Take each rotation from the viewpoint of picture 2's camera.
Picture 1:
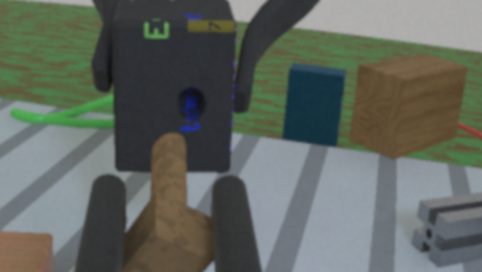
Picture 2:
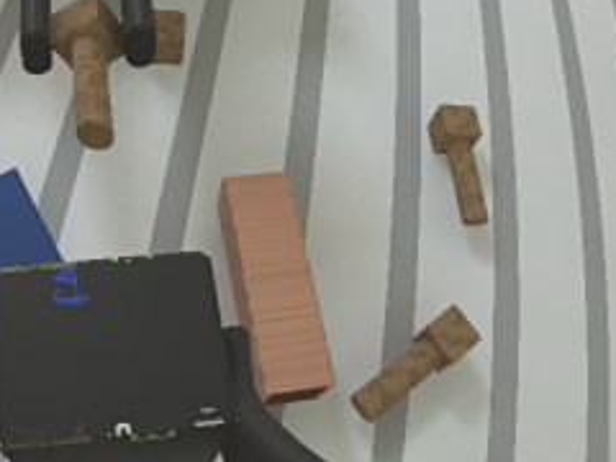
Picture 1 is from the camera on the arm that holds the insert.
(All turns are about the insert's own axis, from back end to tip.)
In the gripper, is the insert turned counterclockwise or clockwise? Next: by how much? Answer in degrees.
31° counterclockwise
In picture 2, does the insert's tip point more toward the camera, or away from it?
Toward
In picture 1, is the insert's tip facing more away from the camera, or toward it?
Away
